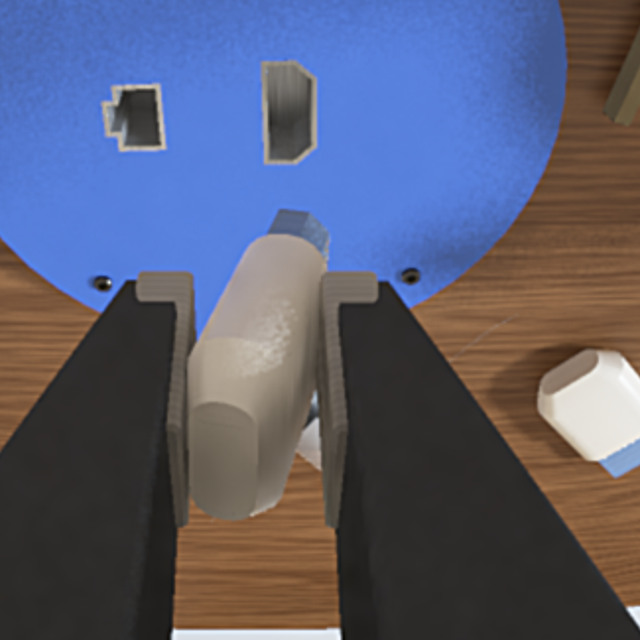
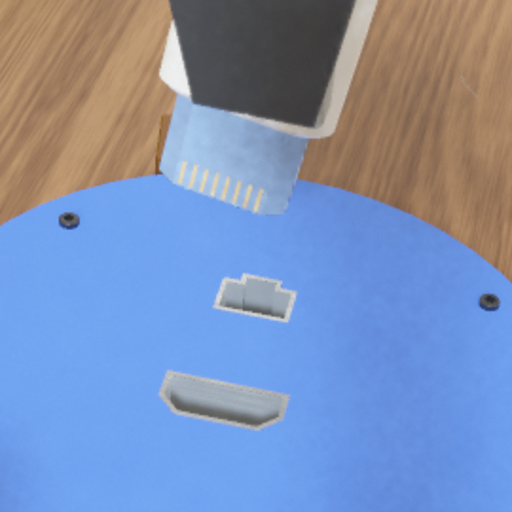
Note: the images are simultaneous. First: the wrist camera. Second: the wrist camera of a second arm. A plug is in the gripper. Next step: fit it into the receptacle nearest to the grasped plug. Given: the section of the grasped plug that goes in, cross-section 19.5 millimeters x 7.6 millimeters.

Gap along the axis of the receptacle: 43 mm
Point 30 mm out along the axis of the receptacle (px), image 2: (233, 263)
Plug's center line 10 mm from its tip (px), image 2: (240, 127)
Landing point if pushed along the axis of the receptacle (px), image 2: (207, 402)
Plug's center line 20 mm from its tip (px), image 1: (273, 341)

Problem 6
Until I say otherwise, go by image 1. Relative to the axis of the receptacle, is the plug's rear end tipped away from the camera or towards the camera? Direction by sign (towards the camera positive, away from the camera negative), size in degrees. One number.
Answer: +10

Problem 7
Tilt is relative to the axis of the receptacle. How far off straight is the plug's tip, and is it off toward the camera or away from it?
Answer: 10°, away from the camera
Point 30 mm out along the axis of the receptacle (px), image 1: (295, 205)

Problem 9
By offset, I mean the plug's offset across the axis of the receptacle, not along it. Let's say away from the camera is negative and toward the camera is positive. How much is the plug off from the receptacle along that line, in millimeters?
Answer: -2 mm
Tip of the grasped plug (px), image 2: (221, 191)

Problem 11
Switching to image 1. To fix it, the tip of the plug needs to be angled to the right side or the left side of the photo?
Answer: It needs to be angled to the left side.

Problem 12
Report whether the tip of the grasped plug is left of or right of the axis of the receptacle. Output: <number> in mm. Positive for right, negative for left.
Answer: +1

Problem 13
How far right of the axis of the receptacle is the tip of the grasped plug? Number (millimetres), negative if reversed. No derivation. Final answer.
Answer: +1

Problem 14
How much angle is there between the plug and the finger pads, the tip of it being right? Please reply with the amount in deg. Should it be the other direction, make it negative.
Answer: +14
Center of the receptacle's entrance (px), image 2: (222, 402)
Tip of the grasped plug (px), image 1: (302, 269)
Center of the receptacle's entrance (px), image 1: (289, 113)
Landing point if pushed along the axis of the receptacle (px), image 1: (293, 125)

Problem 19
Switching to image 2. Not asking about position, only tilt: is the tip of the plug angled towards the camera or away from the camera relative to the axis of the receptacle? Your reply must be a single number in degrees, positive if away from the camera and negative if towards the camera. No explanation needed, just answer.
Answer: -12

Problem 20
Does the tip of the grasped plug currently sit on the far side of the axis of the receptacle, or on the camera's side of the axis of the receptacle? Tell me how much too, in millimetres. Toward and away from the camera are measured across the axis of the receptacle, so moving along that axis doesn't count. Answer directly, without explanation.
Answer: 0 mm
